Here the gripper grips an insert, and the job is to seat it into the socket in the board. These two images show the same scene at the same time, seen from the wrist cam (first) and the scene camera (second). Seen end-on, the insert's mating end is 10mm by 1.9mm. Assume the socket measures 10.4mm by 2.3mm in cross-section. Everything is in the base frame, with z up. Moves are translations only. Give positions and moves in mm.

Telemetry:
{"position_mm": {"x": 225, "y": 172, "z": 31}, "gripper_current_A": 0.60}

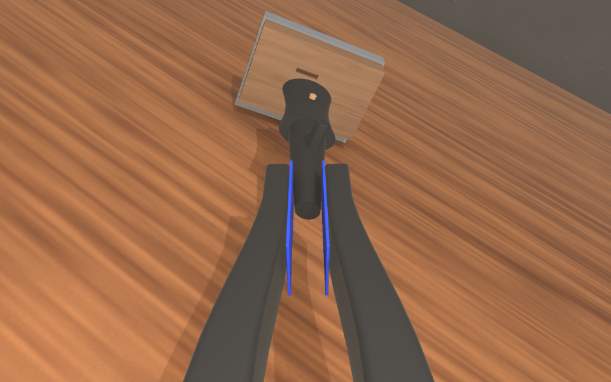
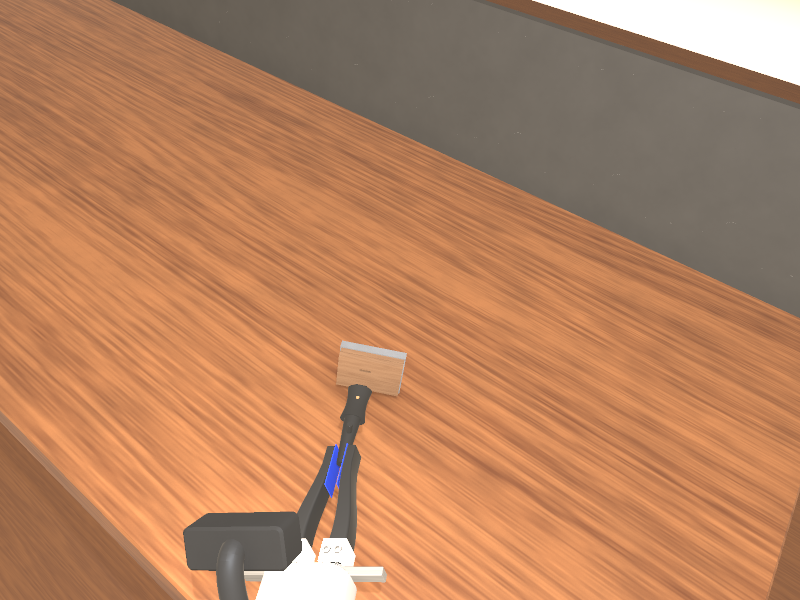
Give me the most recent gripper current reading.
0.60 A
